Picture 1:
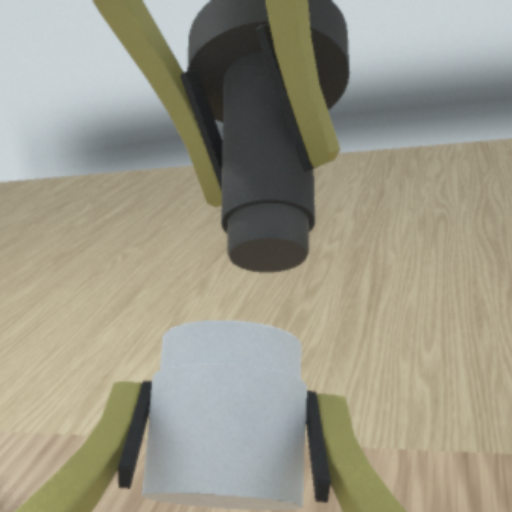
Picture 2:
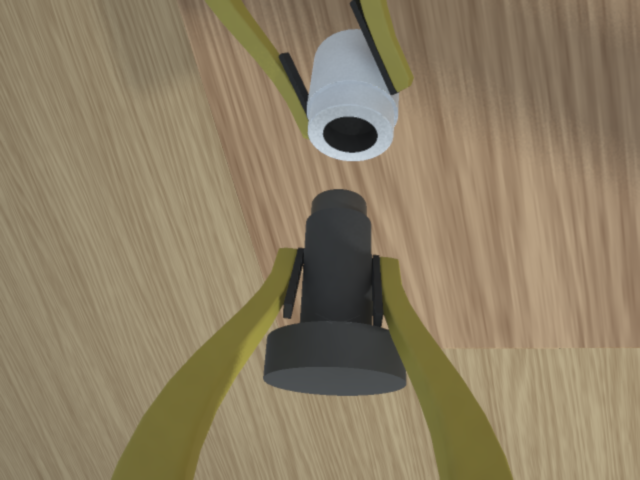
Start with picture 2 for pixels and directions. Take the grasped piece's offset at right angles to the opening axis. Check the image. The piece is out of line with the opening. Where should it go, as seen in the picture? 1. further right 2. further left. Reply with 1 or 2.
1
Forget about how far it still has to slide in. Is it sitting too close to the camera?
No
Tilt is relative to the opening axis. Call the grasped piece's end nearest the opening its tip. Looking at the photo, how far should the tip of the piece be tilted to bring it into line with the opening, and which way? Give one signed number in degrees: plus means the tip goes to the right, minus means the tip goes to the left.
3.5°
